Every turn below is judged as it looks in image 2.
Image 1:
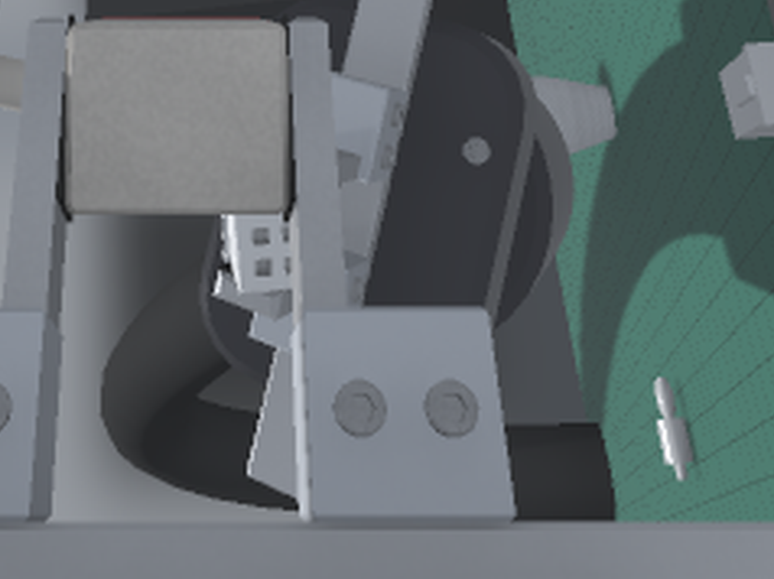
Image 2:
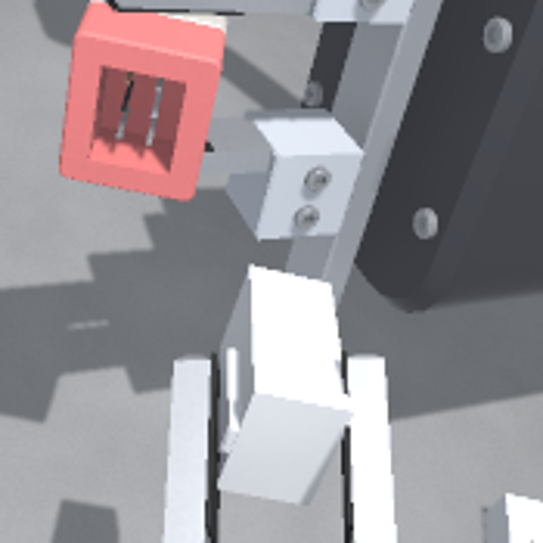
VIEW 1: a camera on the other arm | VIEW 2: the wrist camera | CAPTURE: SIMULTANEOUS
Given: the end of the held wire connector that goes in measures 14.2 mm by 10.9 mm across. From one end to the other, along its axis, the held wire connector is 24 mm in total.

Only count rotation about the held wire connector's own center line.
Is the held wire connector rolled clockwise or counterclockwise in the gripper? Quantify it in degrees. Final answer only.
Clockwise, 18.9°
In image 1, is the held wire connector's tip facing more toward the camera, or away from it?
Toward
